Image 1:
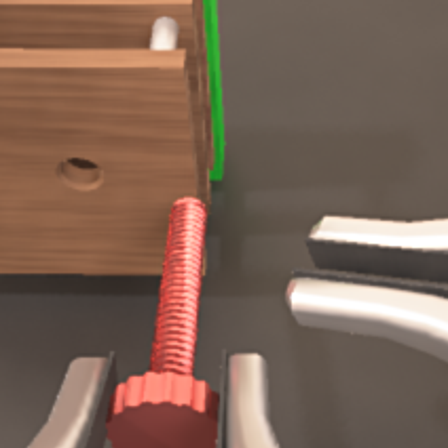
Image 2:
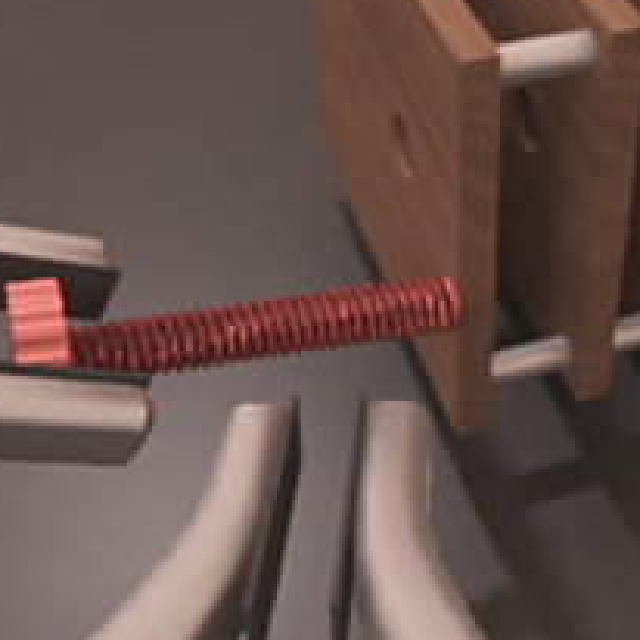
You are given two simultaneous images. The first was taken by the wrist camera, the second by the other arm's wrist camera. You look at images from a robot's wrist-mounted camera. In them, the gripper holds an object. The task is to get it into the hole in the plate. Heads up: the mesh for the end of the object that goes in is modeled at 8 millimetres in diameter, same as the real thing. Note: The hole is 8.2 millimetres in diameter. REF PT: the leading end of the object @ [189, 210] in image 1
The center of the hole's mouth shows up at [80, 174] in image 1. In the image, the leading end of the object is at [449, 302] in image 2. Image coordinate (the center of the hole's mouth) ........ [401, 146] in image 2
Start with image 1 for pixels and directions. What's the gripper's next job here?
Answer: Tilt the object's back end 9° away from the camera, pivoting on its tip. Shift the object 23.9 mm left and 5.3 mm towards the camera. Then push it straight in.
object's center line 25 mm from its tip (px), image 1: [179, 296]
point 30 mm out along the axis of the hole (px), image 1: [51, 295]
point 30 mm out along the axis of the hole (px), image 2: [192, 190]
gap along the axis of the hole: 0.7 mm
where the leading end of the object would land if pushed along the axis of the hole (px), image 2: [453, 301]
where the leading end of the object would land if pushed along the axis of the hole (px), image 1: [189, 208]

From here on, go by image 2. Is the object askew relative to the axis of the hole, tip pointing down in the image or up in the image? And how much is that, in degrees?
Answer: 6° down
